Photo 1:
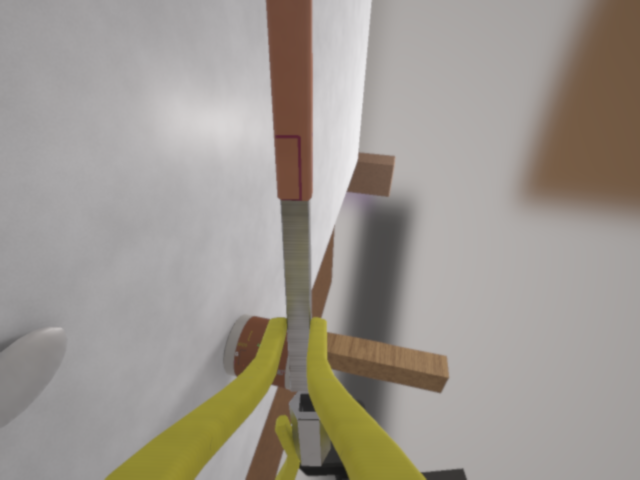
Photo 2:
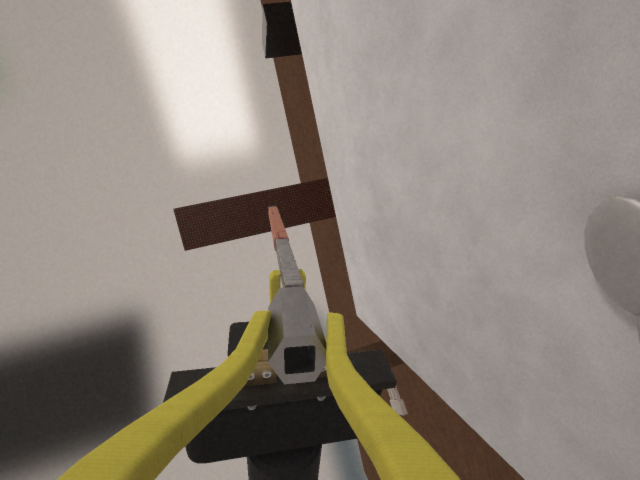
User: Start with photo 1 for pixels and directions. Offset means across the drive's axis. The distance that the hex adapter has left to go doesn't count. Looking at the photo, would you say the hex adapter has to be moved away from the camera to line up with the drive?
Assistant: No
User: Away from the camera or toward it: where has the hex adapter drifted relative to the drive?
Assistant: Away from it
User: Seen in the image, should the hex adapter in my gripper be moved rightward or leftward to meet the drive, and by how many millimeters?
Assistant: Leftward, 2 mm
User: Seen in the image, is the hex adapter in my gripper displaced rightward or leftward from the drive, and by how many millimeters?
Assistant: Rightward, 2 mm
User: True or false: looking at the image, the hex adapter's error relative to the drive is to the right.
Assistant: True
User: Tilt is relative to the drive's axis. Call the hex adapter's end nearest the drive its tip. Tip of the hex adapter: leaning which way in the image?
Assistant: Left
